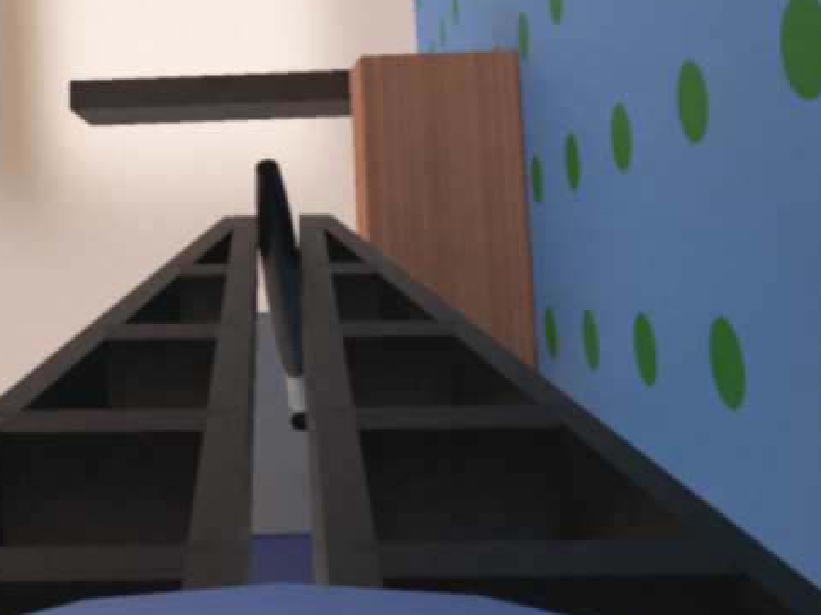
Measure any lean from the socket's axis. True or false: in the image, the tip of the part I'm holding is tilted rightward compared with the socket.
True
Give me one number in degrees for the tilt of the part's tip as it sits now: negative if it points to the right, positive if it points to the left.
-3°
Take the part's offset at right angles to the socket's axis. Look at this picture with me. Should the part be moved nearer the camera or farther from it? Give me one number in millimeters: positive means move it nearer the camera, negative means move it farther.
-3.5 mm
